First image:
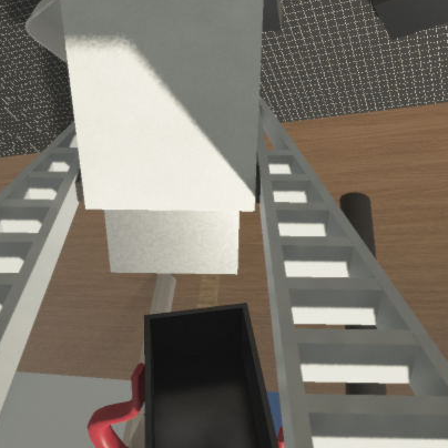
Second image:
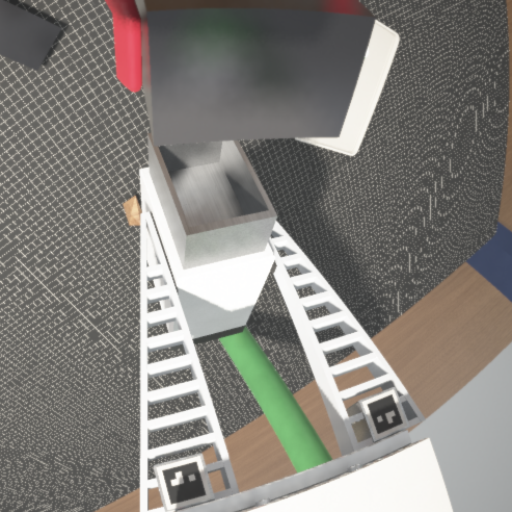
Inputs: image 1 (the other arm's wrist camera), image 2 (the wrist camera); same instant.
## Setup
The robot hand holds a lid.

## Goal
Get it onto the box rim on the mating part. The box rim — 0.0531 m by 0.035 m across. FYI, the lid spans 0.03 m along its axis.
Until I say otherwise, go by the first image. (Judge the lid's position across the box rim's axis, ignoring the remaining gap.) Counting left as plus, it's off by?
-6.9 mm

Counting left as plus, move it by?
6.9 mm

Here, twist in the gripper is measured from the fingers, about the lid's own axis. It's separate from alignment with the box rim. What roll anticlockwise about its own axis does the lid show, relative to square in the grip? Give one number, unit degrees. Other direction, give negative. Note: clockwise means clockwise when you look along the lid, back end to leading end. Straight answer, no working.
-30
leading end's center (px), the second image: [220, 66]
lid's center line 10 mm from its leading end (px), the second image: [222, 33]
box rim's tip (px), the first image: [181, 207]

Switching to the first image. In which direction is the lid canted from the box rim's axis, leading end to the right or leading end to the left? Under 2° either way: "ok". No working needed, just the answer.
ok
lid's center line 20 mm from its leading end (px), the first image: [205, 420]

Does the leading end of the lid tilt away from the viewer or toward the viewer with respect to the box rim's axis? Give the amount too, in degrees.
3° toward

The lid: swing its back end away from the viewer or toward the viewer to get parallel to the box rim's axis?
toward
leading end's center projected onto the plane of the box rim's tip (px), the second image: [203, 209]
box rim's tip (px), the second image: [209, 170]

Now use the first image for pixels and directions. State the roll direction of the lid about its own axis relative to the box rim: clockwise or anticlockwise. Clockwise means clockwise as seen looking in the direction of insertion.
clockwise
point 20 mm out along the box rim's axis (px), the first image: [182, 254]
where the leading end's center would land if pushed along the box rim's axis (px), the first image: [204, 248]

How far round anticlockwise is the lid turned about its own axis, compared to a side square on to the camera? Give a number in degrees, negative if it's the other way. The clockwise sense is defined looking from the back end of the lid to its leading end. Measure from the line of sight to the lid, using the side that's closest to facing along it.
-6
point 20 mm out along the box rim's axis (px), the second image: [213, 133]

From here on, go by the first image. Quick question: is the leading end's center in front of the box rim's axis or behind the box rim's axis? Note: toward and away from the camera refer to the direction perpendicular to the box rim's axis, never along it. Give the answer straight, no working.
in front

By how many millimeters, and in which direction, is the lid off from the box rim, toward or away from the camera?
17.9 mm toward the camera
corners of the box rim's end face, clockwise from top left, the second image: [147, 133], [226, 119], [277, 216], [186, 235]
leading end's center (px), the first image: [205, 387]
